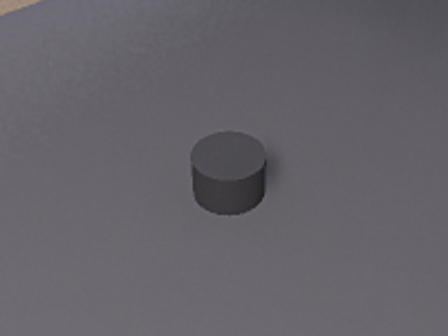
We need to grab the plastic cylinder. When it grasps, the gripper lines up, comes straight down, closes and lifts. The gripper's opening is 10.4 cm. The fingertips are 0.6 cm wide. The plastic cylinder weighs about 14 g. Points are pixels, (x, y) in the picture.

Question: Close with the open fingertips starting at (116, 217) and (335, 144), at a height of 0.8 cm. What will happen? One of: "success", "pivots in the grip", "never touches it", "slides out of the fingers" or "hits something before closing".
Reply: success
